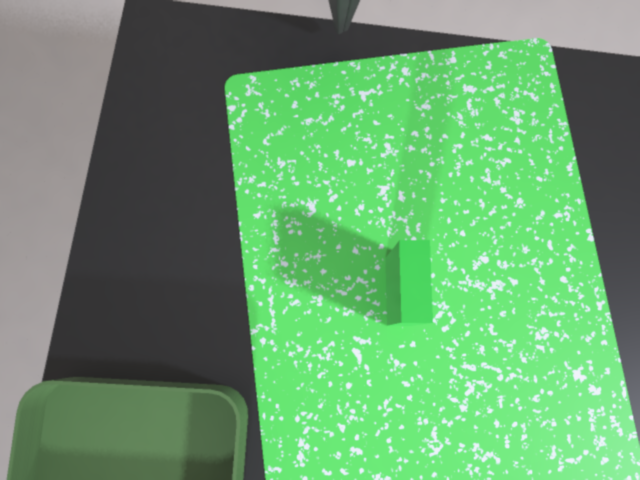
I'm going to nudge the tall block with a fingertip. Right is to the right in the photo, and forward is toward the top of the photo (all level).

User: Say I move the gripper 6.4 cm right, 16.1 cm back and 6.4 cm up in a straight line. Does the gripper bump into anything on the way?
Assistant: No.
